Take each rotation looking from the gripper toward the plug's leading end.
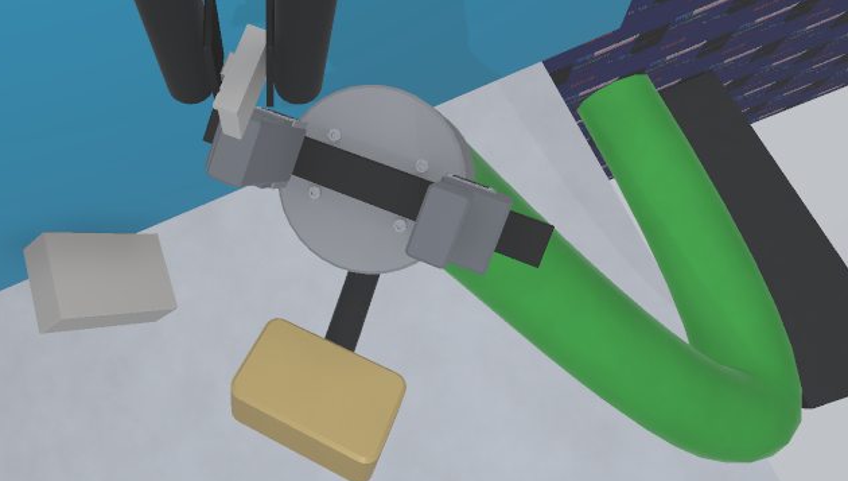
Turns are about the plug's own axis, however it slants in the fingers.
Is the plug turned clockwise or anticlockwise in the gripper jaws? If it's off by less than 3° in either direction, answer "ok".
clockwise
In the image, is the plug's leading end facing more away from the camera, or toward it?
away
